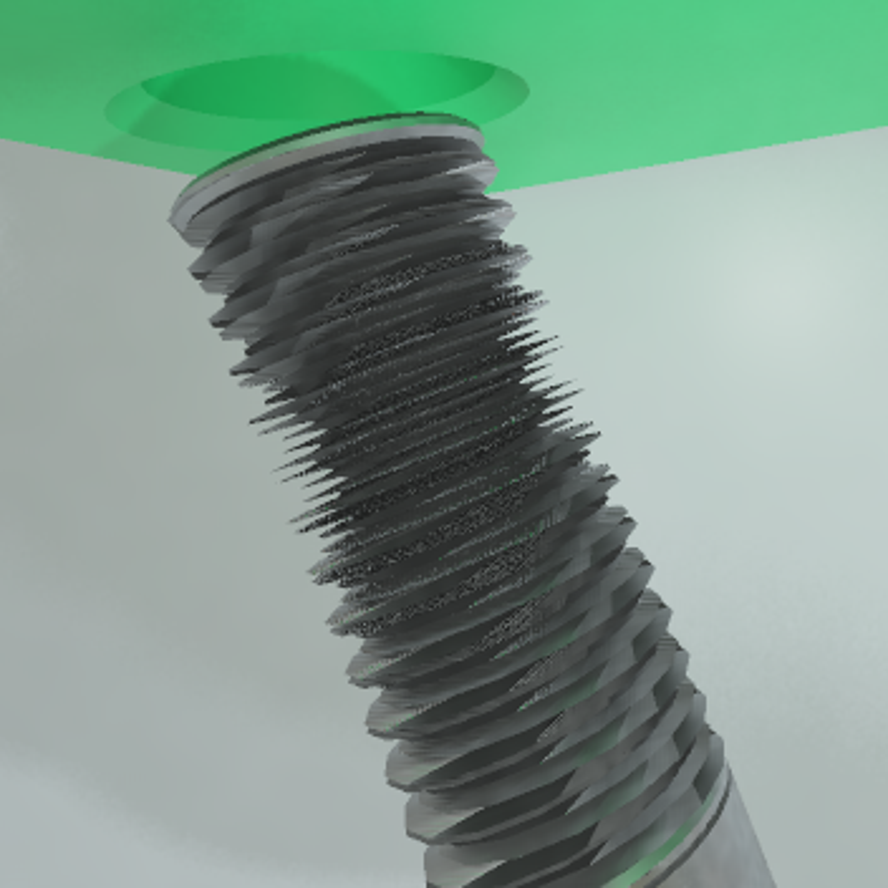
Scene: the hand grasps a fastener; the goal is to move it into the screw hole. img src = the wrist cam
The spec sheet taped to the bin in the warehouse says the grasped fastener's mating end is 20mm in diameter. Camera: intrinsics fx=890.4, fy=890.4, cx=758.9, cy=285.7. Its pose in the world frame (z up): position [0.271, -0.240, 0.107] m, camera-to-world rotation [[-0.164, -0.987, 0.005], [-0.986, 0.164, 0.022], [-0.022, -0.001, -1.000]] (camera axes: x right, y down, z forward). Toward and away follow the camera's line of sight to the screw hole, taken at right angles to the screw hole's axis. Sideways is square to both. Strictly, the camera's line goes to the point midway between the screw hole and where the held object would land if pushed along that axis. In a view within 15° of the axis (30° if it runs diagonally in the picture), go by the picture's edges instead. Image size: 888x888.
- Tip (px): x=335, y=168
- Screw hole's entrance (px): x=336, y=109
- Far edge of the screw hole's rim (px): x=341, y=144
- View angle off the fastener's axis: 74°
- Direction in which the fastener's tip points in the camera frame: [-0.36, -0.93, 0.00]
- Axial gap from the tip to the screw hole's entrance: 4 mm
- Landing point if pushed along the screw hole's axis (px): x=324, y=104
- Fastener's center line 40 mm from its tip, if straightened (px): x=434, y=774
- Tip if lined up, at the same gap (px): x=347, y=171
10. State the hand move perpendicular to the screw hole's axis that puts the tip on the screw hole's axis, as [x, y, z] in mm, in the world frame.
[0.0, 0.0, -1.6]
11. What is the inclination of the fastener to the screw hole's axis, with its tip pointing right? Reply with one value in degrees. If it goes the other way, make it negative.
-11
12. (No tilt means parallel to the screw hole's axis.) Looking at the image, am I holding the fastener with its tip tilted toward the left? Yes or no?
Yes
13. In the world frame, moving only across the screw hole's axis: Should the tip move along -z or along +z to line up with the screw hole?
-z
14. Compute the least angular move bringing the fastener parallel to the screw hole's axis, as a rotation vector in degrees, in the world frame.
[0, 0, -12]
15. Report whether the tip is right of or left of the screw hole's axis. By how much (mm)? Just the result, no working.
Left, 1 mm
